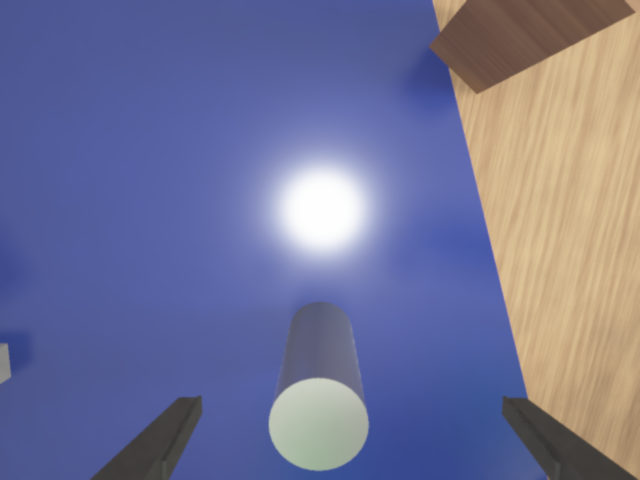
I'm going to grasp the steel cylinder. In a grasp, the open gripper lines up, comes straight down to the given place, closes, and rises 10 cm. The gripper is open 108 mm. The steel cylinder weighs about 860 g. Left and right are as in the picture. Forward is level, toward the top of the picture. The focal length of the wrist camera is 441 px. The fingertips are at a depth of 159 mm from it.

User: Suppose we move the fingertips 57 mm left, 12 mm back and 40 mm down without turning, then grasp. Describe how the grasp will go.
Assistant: A finger hits the steel cylinder on the way in.

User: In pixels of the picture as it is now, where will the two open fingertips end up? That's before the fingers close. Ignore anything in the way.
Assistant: [102, 382] and [339, 382]

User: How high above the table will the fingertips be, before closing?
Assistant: 65 mm
